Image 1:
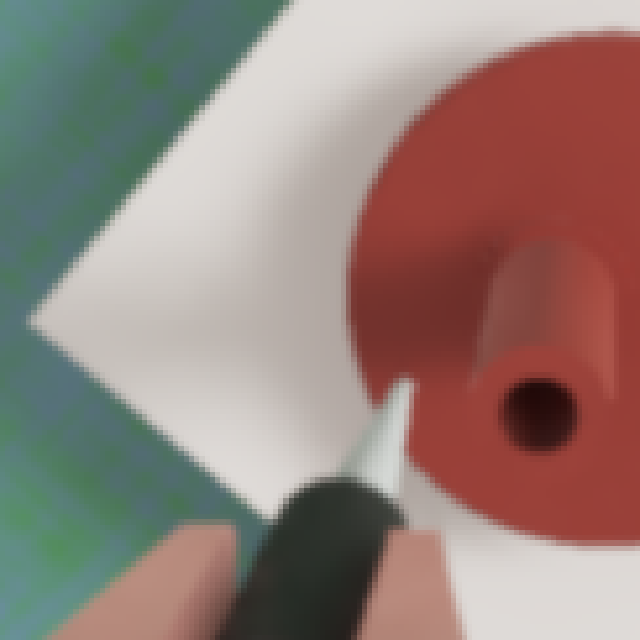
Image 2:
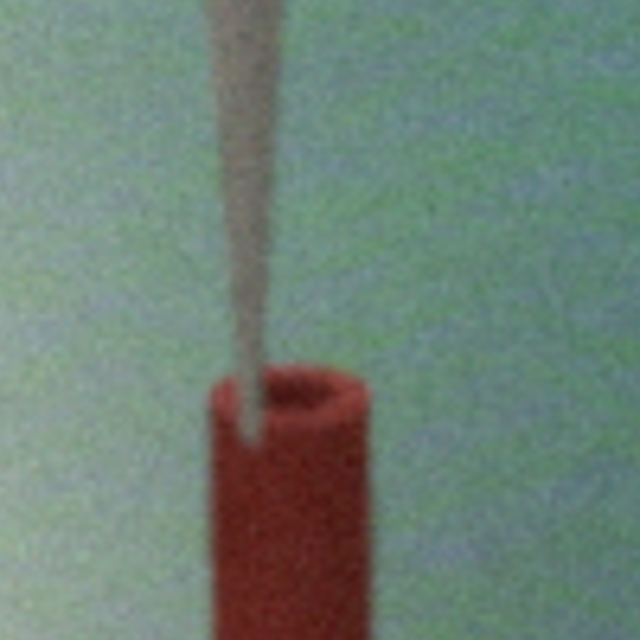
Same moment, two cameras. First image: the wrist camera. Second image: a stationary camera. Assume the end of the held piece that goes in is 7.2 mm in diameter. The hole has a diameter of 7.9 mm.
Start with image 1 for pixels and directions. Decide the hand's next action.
Shift the held piece 13.4 mm right and 0.6 mm away from the camera. Then slide it straight in.
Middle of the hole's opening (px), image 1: (539, 415)
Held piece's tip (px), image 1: (403, 386)
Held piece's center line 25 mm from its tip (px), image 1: (372, 464)
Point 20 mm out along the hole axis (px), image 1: (531, 479)
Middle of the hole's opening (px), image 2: (289, 395)
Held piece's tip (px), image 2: (251, 439)
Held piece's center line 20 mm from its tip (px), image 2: (247, 216)
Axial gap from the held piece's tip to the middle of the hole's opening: 1.3 mm
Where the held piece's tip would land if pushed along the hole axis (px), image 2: (251, 454)
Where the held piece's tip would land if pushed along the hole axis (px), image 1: (404, 382)
